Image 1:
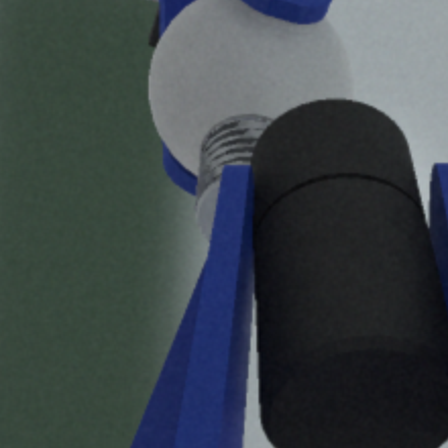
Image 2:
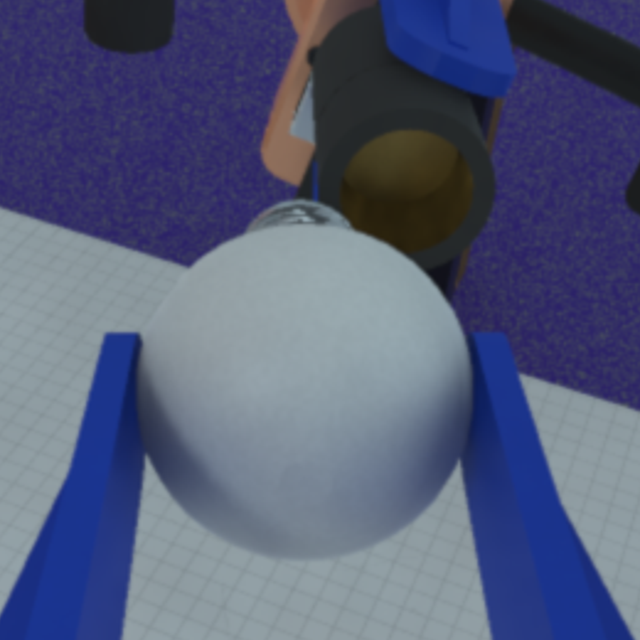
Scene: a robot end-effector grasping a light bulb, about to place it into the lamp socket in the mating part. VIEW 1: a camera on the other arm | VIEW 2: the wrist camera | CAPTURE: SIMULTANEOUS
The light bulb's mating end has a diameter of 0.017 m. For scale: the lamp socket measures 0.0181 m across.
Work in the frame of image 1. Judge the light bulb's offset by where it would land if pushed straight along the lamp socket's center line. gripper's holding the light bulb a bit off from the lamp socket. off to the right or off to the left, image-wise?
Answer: to the left

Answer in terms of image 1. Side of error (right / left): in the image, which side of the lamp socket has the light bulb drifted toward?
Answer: Left

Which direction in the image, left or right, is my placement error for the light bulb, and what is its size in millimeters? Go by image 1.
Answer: Left, 13 mm

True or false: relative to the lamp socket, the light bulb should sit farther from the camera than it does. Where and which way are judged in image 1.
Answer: False

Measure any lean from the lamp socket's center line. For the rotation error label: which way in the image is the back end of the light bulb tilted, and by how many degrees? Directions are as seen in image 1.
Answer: Right, 2.3°
